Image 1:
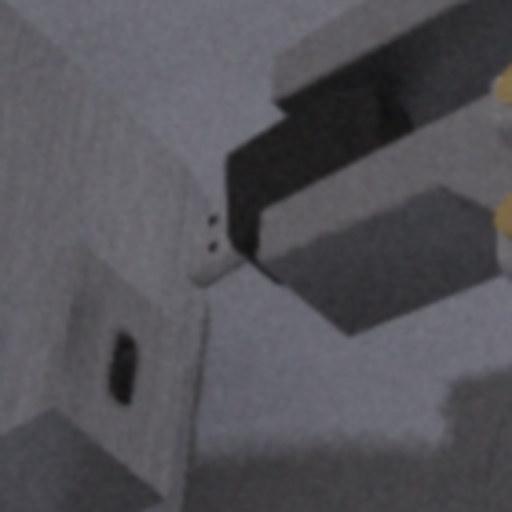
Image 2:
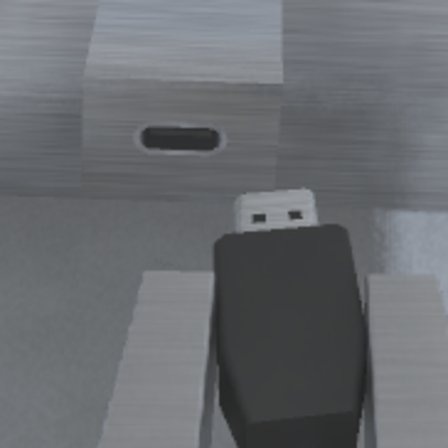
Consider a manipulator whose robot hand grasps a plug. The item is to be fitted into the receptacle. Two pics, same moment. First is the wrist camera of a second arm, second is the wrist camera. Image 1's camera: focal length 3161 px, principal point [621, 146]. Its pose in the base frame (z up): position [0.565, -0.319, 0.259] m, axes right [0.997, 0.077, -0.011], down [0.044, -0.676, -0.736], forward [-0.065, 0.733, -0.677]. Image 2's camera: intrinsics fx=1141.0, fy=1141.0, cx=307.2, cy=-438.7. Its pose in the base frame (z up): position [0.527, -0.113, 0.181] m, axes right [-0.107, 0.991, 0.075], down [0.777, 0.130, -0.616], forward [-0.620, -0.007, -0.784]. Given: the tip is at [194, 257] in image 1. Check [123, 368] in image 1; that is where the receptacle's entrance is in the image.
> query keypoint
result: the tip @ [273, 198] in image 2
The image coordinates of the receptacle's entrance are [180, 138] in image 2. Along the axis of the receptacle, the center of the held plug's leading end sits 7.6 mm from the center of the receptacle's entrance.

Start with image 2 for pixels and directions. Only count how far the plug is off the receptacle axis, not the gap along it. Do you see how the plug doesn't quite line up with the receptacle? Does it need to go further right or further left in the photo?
It needs to go further left.
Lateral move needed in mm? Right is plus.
-10 mm
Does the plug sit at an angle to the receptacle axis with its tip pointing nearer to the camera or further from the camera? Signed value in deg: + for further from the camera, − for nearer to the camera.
0
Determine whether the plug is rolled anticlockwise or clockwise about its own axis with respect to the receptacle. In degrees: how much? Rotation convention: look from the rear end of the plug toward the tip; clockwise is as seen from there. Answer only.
anticlockwise, 3°
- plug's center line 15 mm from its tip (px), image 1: [318, 180]
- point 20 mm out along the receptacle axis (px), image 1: [289, 280]
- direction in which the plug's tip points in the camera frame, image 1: [-0.81, 0.49, 0.31]
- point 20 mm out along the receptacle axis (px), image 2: [163, 307]
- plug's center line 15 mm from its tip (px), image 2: [289, 336]
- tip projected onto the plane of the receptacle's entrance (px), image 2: [273, 141]
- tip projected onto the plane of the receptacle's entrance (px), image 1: [134, 290]
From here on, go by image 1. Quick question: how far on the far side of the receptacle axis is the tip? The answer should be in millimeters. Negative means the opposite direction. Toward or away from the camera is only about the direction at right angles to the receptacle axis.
8
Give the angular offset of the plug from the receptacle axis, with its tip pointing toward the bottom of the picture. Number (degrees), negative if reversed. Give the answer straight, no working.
3
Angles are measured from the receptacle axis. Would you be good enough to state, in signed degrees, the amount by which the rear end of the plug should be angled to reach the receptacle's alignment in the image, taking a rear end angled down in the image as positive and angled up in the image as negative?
+3°
